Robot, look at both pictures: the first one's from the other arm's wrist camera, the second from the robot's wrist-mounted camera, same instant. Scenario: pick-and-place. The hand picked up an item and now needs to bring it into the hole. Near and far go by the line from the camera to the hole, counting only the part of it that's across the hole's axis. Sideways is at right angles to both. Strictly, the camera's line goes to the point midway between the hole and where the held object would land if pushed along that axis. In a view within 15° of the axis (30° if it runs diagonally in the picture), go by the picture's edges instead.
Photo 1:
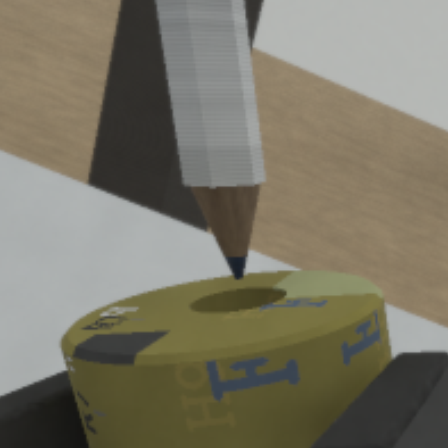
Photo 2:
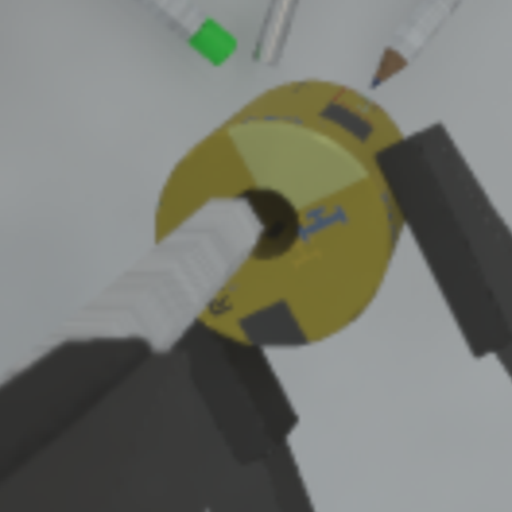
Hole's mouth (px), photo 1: (239, 299)
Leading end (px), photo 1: (238, 278)
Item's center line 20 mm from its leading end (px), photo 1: (218, 126)
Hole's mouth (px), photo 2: (262, 223)
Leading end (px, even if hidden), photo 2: (245, 212)
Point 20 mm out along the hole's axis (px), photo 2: (235, 257)
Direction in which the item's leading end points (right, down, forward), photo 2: [-0.05, -0.24, 0.97]
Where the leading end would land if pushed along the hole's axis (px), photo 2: (248, 209)
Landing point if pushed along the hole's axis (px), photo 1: (241, 293)
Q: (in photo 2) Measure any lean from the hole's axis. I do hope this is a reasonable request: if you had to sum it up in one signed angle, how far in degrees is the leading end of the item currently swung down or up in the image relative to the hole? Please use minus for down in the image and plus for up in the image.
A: -3°
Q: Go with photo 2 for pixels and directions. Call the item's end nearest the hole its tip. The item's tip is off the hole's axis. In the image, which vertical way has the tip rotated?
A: Down
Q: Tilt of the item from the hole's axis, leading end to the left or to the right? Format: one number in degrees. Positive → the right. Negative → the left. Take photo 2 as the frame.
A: -1
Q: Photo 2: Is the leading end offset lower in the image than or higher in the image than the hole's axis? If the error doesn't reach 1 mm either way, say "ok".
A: Higher
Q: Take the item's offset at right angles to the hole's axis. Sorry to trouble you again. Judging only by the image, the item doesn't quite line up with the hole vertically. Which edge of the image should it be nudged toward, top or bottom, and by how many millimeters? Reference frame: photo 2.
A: Bottom, 2 mm
